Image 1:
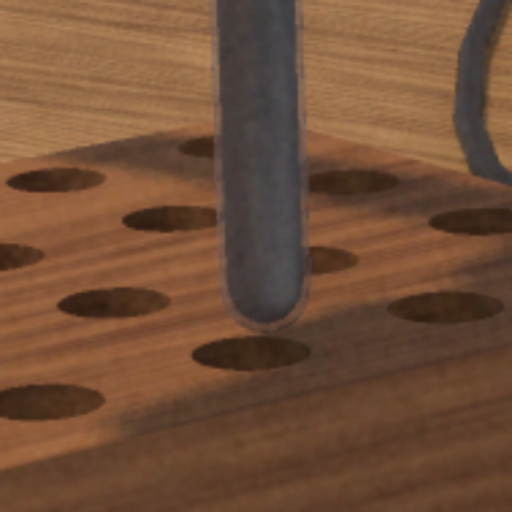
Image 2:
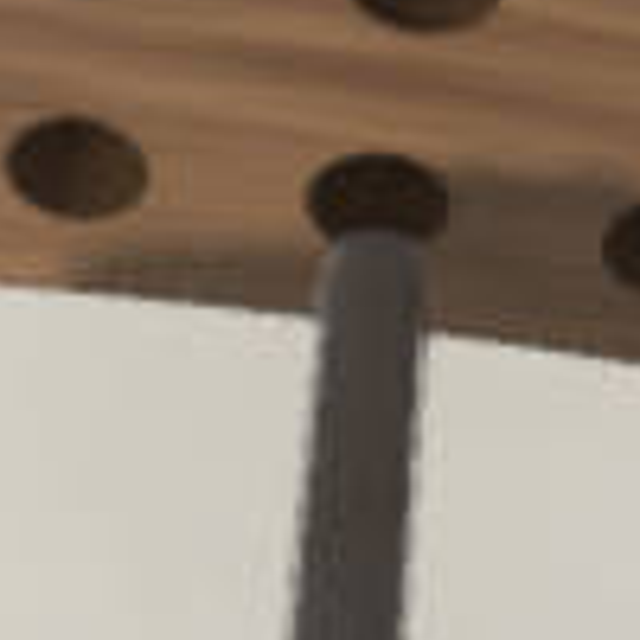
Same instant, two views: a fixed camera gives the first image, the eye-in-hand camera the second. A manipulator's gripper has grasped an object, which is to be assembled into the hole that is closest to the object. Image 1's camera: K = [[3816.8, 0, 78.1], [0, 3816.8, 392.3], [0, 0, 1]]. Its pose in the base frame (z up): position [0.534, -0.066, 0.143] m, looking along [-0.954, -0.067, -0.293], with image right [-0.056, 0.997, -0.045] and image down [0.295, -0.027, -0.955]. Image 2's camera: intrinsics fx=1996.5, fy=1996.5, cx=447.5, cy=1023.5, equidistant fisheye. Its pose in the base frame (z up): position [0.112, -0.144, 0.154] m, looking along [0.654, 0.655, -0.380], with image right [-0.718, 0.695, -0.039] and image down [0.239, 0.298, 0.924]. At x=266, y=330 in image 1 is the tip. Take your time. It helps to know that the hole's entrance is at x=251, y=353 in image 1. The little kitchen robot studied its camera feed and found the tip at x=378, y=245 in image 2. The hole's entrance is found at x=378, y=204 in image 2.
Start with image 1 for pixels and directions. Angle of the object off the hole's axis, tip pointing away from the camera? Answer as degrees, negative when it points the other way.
0
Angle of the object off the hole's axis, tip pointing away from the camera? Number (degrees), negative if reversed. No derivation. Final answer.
0
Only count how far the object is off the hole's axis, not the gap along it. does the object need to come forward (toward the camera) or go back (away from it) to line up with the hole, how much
back, 1.3 mm
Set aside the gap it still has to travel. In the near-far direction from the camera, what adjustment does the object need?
Move it farther from the camera.
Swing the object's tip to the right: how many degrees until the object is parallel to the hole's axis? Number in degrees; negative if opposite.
0
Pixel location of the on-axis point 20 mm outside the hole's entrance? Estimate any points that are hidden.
x=244, y=143
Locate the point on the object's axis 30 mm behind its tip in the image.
x=256, y=10
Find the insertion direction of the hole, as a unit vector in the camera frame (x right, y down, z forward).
[0.05, 0.96, 0.29]
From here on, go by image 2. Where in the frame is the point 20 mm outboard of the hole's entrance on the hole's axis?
x=361, y=400
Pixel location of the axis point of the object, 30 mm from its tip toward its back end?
x=352, y=561
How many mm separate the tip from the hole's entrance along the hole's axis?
2.5 mm
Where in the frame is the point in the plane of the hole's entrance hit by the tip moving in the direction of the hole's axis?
x=380, y=222
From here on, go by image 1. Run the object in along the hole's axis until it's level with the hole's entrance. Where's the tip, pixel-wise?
x=267, y=356
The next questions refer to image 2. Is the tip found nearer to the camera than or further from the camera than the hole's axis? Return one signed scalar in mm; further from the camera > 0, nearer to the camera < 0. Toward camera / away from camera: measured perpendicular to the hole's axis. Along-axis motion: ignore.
1.9
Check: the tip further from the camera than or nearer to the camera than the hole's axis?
Further
